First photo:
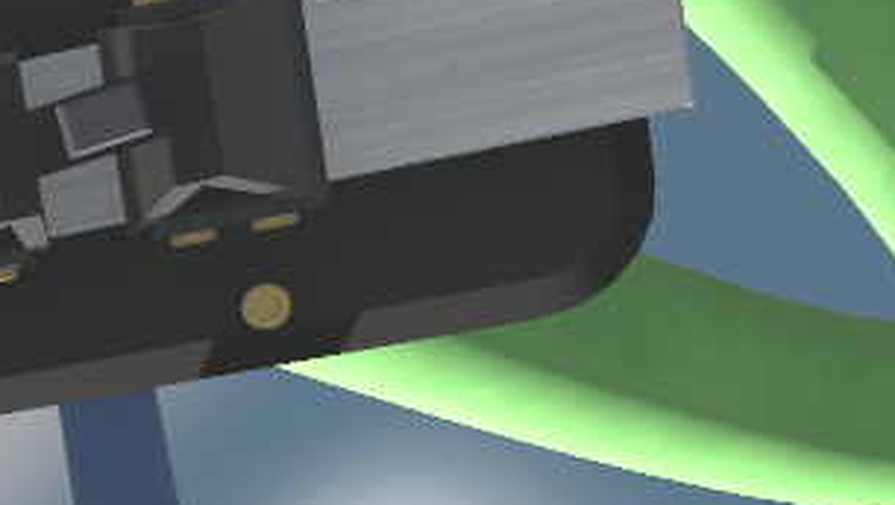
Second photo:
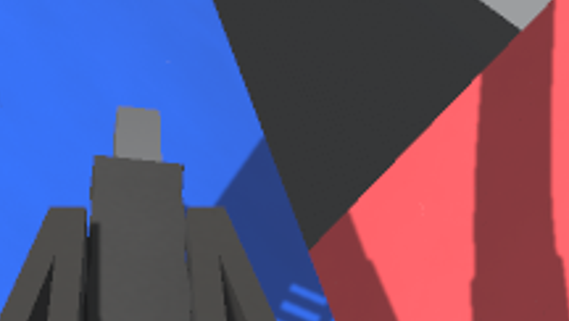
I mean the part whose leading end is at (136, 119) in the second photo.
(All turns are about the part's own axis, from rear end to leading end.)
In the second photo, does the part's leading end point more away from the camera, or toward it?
Away
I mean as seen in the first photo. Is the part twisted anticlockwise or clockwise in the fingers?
Anticlockwise
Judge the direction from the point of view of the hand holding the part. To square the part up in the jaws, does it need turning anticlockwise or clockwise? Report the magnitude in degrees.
7° anticlockwise
